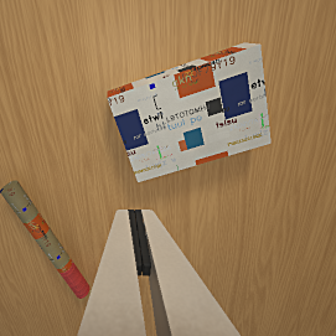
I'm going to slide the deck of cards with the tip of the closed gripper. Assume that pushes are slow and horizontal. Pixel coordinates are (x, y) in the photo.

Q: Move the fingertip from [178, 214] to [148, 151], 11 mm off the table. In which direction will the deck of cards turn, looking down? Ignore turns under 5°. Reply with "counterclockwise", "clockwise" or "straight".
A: clockwise
